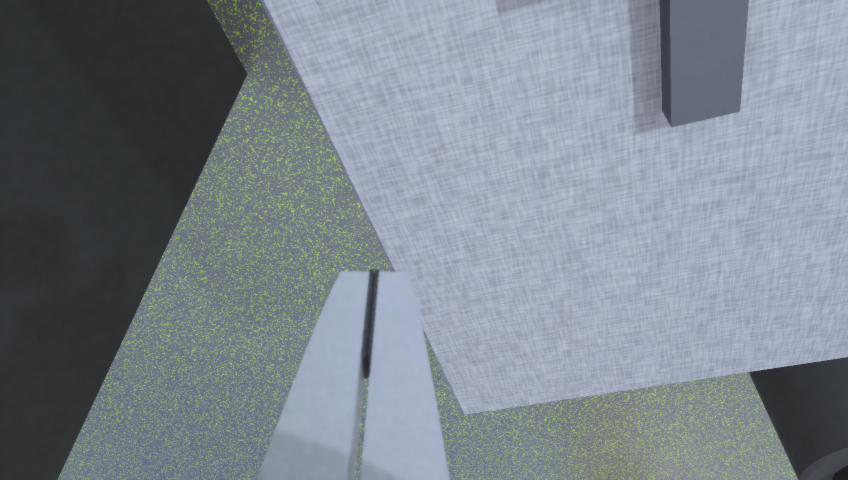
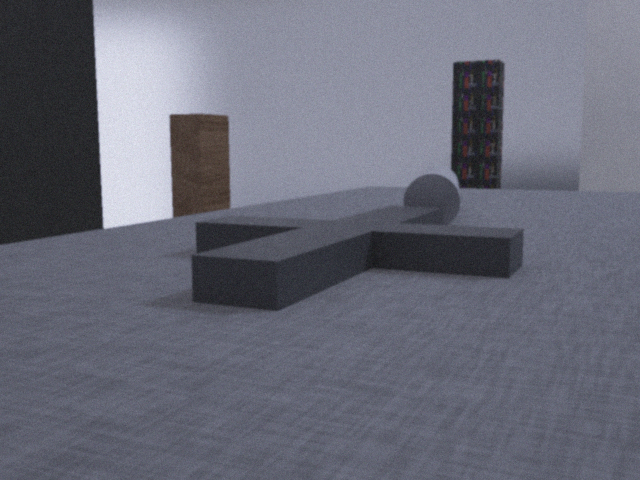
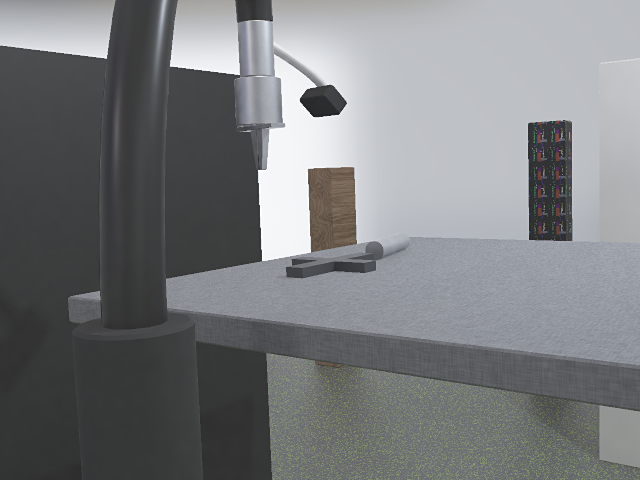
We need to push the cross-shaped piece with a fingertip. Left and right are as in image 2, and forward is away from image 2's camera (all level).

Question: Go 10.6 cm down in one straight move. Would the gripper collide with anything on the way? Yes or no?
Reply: No
